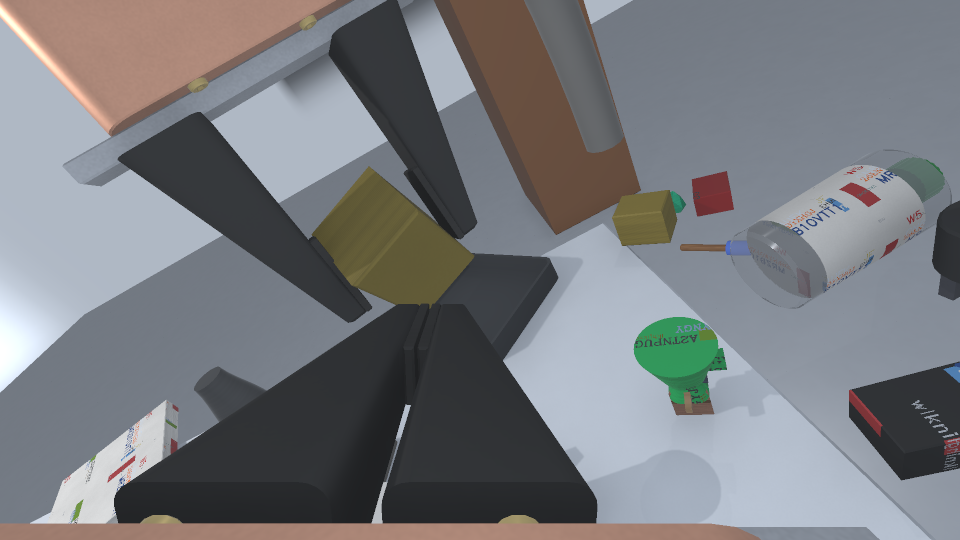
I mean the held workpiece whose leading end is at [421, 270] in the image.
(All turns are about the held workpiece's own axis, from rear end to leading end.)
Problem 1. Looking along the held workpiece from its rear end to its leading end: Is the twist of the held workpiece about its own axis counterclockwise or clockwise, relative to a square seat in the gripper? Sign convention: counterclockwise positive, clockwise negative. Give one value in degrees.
-18

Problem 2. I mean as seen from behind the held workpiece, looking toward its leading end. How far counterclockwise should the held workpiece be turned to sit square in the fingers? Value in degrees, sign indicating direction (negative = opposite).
18

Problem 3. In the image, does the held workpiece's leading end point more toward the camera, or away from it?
toward
